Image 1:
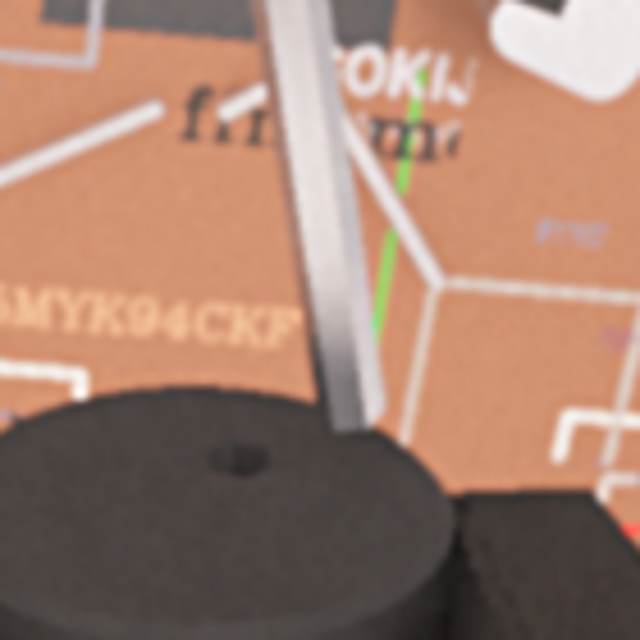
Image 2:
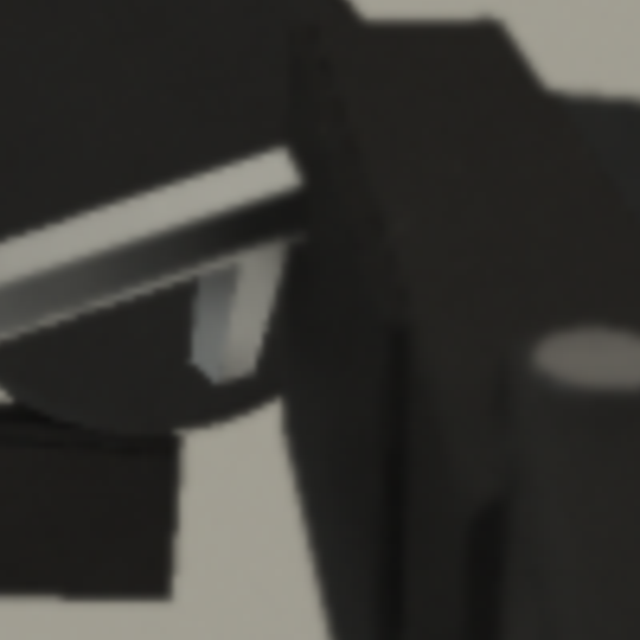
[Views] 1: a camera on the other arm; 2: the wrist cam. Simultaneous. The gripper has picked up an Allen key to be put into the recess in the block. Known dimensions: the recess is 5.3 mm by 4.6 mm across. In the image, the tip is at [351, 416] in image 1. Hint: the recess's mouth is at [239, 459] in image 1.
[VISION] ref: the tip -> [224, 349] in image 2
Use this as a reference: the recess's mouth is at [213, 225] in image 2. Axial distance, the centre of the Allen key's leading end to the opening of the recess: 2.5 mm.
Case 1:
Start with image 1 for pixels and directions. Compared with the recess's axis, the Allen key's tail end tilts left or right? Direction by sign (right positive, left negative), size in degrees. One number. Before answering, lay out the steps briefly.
Tip at [351, 416]
20 mm back along its center line: [311, 150]
If it were straight, that would be at [365, 135]
The difference has a component of 54.0 px left
At about 15.98 px/mm, that's 54.0 / 15.98 = 3.4 mm
Its tail end leans asin(3.4 / 20) = 10° that way, so its tip points right
Answer: -10
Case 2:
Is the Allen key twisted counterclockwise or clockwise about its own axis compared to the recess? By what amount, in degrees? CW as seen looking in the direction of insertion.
counterclockwise, 17°
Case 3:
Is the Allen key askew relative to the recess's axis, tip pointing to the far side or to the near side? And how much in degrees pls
far side, 5°
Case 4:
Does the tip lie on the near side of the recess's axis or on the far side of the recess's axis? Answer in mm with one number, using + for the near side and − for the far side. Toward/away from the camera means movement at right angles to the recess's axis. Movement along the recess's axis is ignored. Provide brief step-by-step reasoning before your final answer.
Tip at [351, 416], recess at [239, 459]
Gap along the axis ≈ 2.5 mm
Pushed straight in, it lands at [350, 449]
Its miss has a component of 13.3 px to the far side
Scale that way ≈ 6.95 px/mm
Offset = 13.3 / 6.95 = 1.9 mm
Answer: -1.9
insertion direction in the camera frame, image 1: [0.02, 0.88, 0.47]
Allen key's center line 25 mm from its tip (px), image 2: [235, 293]
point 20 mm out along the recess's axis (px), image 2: [240, 233]
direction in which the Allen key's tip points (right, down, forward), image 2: [0.09, 0.25, 0.96]
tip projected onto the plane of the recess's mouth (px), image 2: [221, 346]
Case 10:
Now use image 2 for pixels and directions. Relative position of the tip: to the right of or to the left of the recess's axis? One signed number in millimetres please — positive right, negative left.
0.5
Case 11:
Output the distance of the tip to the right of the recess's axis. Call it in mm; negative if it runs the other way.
0.5
